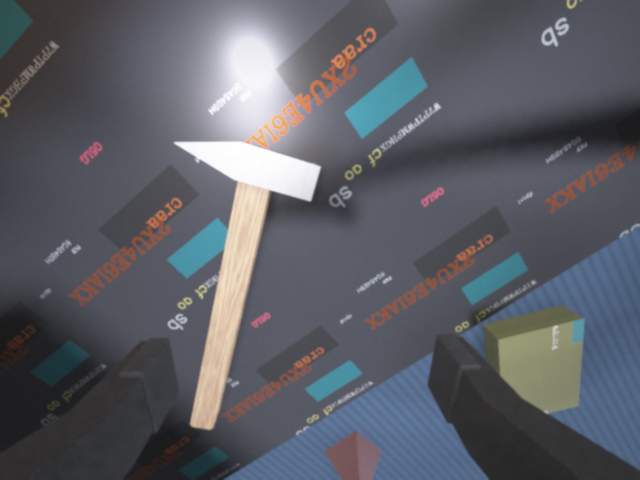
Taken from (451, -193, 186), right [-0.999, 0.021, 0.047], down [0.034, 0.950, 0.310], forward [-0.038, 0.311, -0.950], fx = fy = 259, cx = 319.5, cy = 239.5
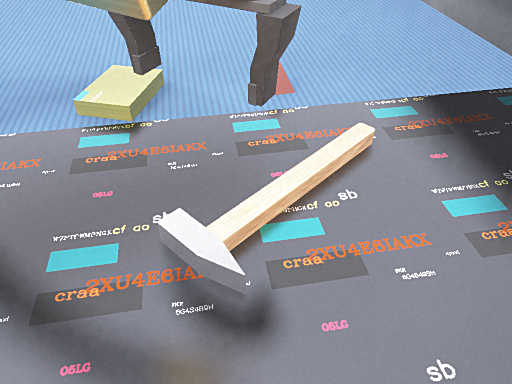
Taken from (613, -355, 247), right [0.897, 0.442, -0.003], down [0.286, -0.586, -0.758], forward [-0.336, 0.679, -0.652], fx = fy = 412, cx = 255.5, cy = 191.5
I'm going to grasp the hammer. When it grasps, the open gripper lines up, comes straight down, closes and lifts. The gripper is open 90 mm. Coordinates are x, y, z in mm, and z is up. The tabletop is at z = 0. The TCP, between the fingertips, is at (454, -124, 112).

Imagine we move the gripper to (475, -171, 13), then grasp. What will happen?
It's held firmly, and lifts cleanly.

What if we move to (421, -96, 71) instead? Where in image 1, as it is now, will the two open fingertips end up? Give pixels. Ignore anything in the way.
(286, 345) and (450, 342)

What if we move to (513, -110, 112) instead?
(11, 406) and (269, 399)
